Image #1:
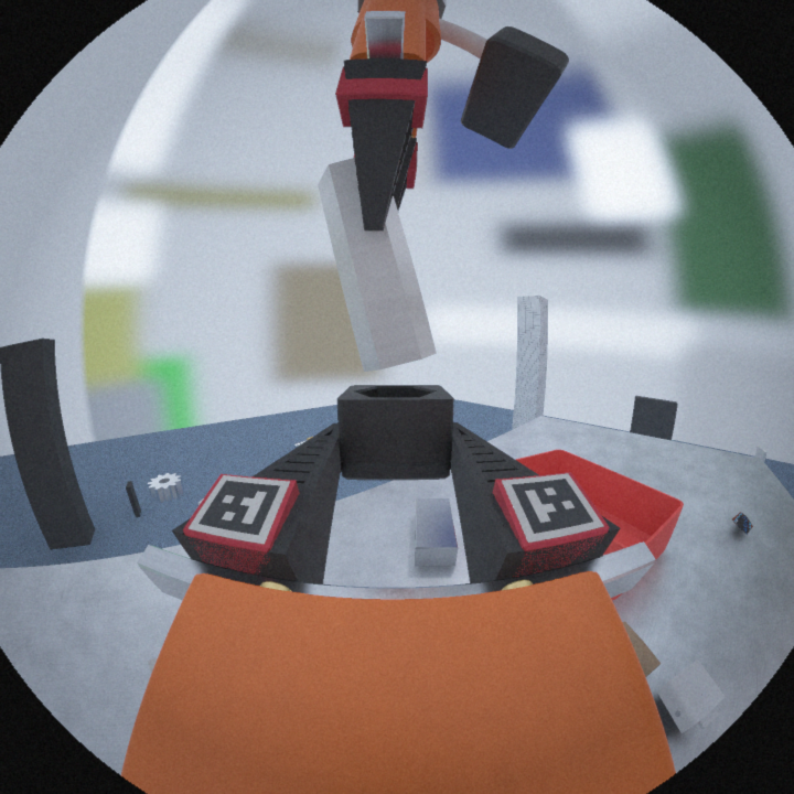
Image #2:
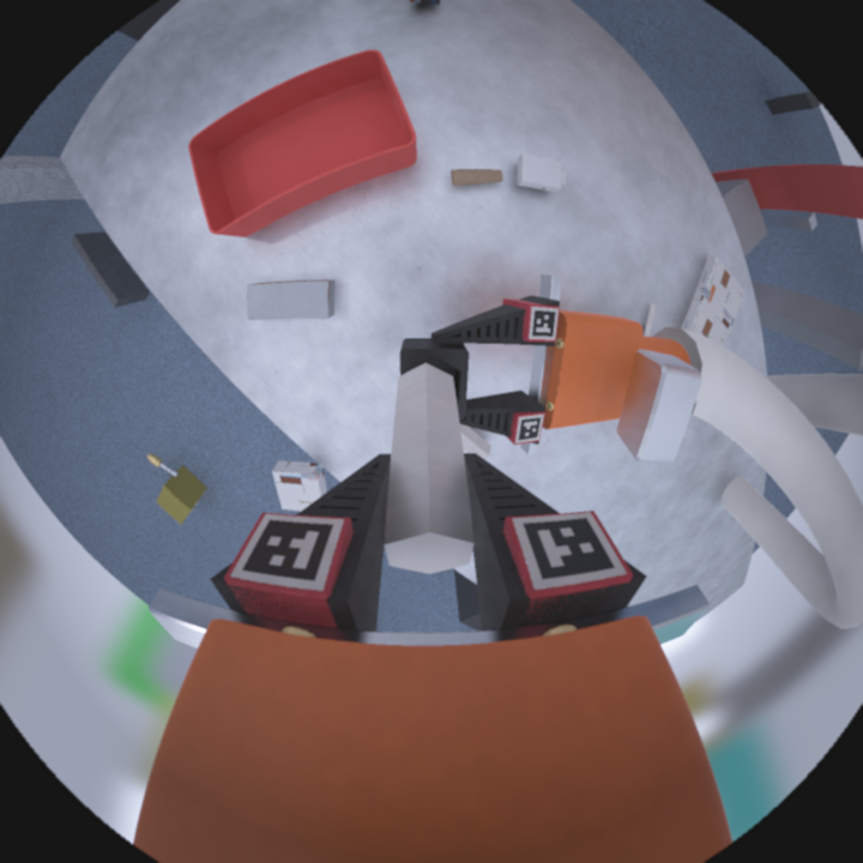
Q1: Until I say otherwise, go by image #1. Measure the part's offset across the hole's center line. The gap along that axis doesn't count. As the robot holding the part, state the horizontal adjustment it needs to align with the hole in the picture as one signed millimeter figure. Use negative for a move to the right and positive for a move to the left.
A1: +1.6 mm
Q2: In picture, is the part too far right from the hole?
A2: Yes
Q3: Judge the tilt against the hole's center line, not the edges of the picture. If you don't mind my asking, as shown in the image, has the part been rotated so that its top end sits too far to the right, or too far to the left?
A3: Its top end sits 14.1° too far to the left.
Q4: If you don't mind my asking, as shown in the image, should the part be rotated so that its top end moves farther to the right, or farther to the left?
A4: Its top end should move 14.1° farther to the right.
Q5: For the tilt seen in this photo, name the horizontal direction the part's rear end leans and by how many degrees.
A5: Left, 14.1°
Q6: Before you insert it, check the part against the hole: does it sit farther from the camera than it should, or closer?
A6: Farther
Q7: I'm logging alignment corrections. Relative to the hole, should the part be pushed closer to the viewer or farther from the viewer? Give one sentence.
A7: It should be pushed closer to the viewer.
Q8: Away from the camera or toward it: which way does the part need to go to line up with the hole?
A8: toward
